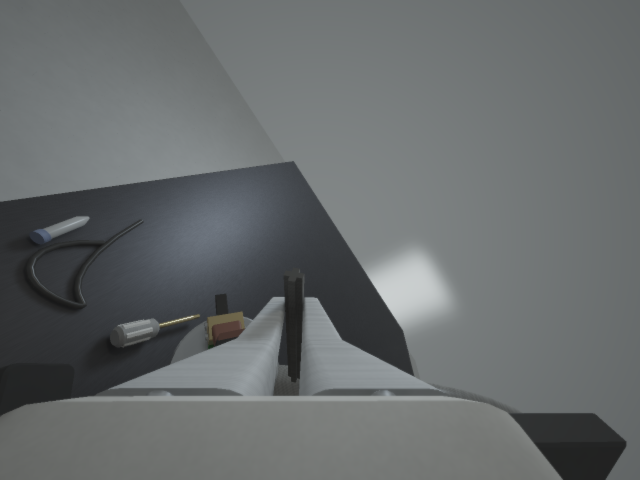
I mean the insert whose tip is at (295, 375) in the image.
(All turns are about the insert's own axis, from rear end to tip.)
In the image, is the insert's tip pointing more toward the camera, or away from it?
Away
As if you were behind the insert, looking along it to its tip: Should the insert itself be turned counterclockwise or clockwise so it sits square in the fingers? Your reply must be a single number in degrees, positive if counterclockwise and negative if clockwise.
+12
